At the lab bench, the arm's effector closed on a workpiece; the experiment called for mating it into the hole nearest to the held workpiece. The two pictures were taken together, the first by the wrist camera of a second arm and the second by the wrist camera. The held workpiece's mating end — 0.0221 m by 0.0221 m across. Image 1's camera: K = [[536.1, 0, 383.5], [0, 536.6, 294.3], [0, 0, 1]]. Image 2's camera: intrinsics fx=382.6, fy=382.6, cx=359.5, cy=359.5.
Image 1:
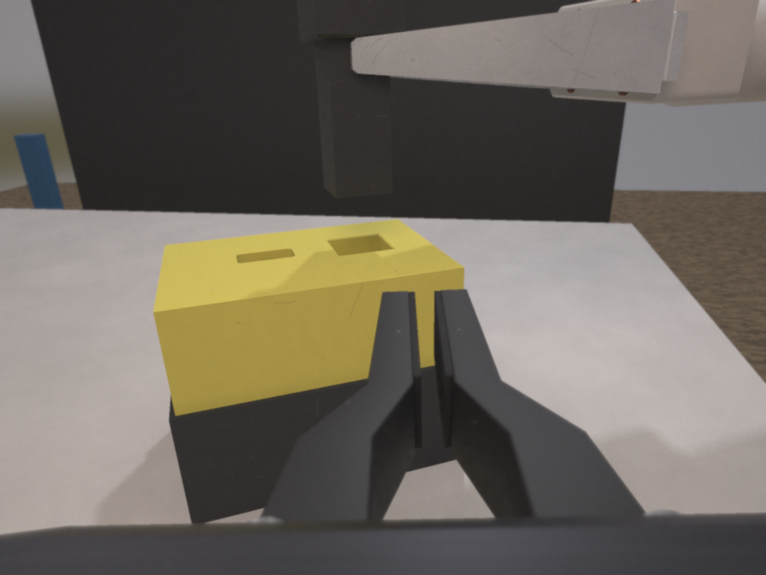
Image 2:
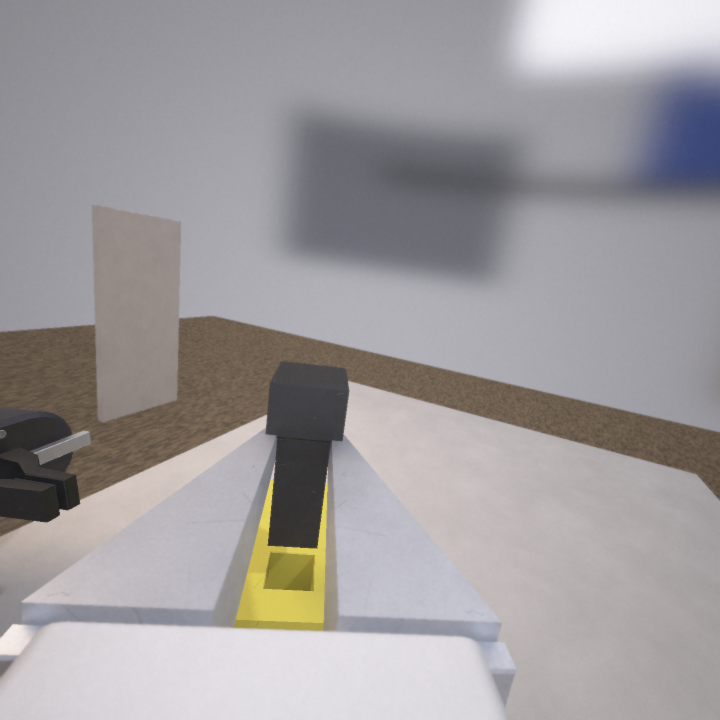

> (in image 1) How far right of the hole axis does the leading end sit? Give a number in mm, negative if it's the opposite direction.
+0.1
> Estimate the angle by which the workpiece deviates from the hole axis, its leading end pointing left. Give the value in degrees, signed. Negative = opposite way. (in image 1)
0
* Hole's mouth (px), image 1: x=359, y=244
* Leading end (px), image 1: x=357, y=190
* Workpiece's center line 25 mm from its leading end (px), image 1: x=354, y=124
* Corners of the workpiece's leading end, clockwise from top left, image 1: x=324, y=187, x=375, y=182, x=392, y=192, x=336, y=198
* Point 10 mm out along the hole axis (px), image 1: x=358, y=220
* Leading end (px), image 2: x=294, y=530
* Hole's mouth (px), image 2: x=290, y=570
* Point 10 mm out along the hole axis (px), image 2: x=292, y=552
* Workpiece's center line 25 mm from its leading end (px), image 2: x=299, y=483
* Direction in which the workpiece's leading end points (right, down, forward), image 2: [-0.13, 0.96, 0.23]
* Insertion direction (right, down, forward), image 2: [-0.13, 0.96, 0.23]
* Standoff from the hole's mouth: 22.6 mm
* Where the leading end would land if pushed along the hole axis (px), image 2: x=290, y=570
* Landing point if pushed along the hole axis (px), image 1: x=359, y=244
